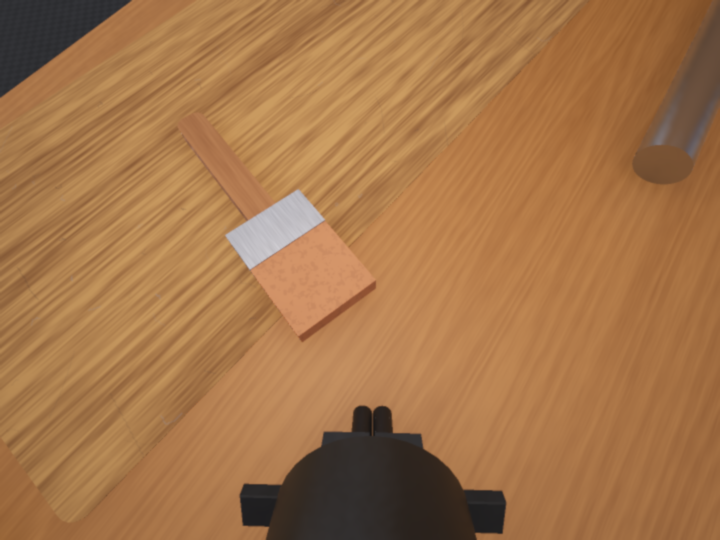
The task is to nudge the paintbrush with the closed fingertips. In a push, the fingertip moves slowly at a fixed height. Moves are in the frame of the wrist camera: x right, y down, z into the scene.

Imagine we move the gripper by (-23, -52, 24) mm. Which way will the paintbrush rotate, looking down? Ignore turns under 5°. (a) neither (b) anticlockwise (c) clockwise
a
